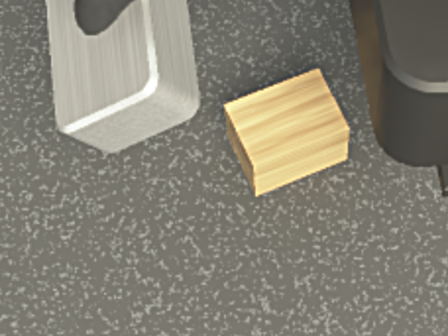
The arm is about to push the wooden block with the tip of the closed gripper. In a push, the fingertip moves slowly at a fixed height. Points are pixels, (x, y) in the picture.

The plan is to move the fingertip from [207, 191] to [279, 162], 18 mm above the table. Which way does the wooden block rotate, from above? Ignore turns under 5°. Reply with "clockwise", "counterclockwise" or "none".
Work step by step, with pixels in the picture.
In the picture, it goes mostly right.
The center of mass is at [286, 132]. Projected to the push's height, it's at [286, 125].
The push's line passes below the center of mass.
Pushing right, below the center of mass, turns it counterclockwise.
Answer: counterclockwise
